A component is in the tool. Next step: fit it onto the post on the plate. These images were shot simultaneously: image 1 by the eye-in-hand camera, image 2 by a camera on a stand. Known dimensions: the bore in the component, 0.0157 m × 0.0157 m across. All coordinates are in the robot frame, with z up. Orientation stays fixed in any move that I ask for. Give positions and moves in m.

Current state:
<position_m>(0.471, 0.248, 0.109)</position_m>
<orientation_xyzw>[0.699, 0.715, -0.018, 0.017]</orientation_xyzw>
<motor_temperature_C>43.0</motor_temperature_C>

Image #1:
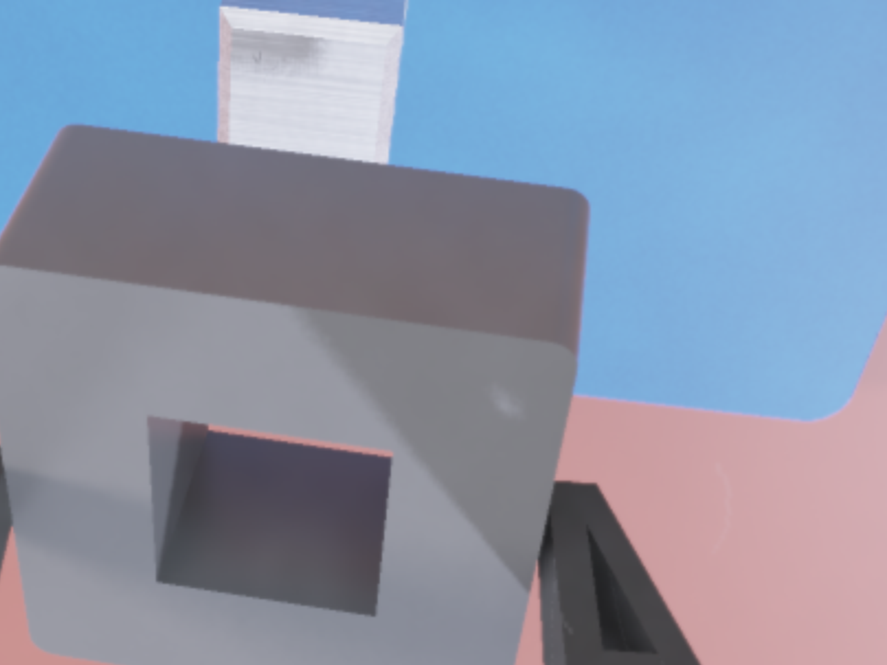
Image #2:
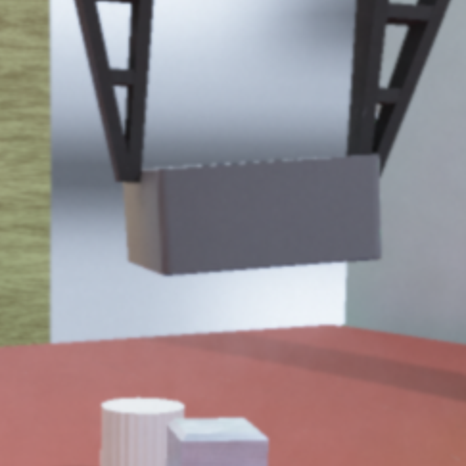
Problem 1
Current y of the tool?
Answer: 0.248 m

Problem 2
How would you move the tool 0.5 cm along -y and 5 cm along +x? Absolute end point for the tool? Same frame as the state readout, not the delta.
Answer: (0.521, 0.243, 0.109)
